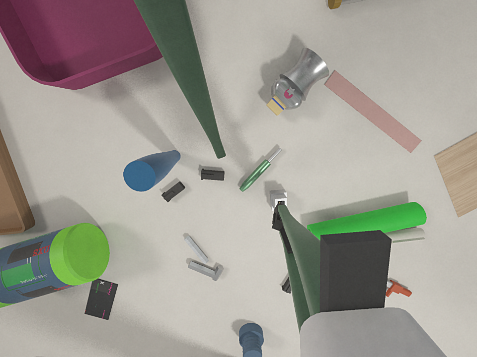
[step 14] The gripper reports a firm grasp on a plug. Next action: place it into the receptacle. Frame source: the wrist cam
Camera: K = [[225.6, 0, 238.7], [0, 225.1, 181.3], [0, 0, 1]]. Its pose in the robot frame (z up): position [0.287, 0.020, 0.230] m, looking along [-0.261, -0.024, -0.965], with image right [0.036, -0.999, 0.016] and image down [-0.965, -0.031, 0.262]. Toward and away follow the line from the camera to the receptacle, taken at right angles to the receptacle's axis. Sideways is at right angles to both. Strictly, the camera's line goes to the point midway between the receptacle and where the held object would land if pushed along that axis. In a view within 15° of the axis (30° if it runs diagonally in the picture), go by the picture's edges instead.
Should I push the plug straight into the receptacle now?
Not yet. Swing the plug's tail end 17.9 degrees right and 9.3 degrees toward the camera, pivoting on its leading end. Roll it 24.1 degrees counterclockwise, as seen from its tail end. Shift the plug 0.26 cm right and 0.90 cm away from the camera. Then push it straight in.
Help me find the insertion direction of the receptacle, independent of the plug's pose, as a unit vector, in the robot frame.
[0.00, 0.00, -1.00]
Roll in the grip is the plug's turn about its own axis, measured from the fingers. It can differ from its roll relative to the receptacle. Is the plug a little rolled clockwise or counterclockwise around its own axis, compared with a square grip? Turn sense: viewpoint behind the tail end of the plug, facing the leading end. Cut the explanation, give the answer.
clockwise
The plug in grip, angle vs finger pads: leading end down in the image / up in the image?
up
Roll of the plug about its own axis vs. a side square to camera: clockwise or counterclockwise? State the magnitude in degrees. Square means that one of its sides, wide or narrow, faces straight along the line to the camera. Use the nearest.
Can't tell exactly from this view: probably between 43.0 degrees clockwise and 15.0 degrees clockwise. A closer look or another angle would help.
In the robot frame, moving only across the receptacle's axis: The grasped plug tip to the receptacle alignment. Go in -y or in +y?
-y
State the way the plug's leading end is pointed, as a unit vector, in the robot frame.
[0.29, -0.19, -0.94]
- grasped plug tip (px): (279, 207)
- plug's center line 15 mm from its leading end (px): (278, 218)
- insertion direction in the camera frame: [-0.02, -0.26, 0.96]
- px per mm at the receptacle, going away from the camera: 0.9
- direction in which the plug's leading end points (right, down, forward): [0.18, -0.52, 0.84]
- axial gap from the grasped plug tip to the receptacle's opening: 2.26 cm
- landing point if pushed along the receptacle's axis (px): (274, 198)
